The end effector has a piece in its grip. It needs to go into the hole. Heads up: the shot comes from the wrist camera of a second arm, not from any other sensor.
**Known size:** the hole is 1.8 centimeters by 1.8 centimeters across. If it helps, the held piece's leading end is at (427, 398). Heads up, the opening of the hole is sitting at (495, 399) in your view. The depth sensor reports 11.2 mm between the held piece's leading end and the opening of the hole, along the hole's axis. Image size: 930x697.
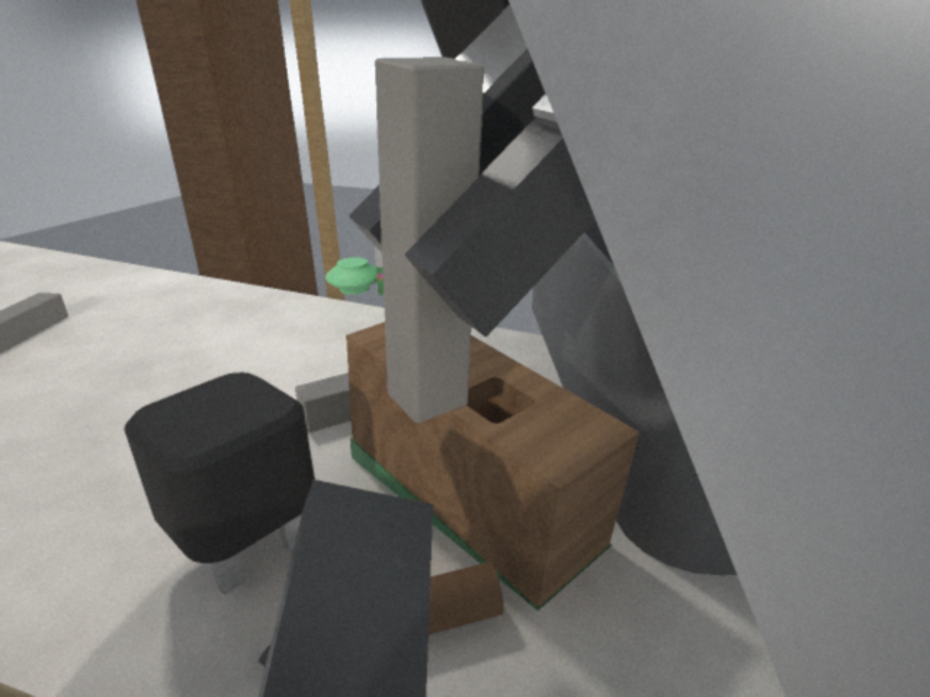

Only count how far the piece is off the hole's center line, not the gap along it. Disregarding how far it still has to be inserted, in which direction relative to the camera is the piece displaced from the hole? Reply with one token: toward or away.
toward

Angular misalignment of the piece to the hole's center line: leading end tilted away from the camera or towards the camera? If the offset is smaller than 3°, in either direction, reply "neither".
neither

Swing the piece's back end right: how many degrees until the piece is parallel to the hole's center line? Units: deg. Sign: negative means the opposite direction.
0.9

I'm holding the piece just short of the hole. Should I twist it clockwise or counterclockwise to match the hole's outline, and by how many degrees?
Counterclockwise, 8.4 degrees.

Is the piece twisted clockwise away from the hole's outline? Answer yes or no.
Yes

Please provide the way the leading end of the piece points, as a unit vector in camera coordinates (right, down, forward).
[-0.04, 0.85, 0.52]

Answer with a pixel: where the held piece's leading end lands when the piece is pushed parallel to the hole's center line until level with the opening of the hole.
(426, 432)
